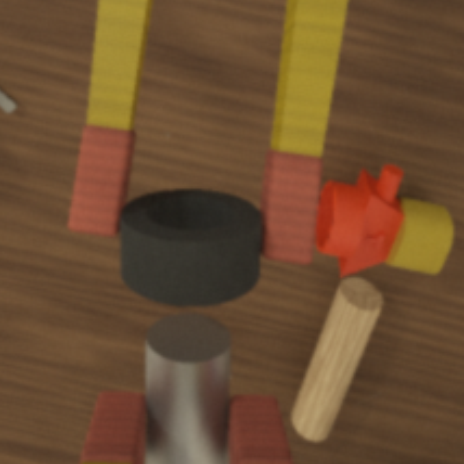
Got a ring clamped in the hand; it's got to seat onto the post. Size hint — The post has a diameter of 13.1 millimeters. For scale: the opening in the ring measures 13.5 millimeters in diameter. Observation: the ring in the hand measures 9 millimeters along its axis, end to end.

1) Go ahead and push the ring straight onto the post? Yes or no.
Yes. It's lined up and straight, so push it straight on.
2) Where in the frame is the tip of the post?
(188, 336)
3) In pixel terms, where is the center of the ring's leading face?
(189, 270)
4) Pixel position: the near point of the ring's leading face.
(189, 308)
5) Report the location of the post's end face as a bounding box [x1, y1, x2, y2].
[146, 313, 231, 363]
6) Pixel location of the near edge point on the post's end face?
(188, 363)
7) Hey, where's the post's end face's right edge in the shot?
(231, 337)
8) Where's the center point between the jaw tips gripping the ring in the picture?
(189, 241)
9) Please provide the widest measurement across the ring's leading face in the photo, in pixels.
139 px
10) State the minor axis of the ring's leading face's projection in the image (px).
66 px
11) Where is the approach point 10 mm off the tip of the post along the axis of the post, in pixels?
(189, 274)
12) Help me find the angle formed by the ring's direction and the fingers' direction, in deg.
15°
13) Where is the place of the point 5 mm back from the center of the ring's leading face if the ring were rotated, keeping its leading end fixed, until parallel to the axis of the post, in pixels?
(190, 239)
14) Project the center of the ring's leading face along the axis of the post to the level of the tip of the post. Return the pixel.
(188, 336)
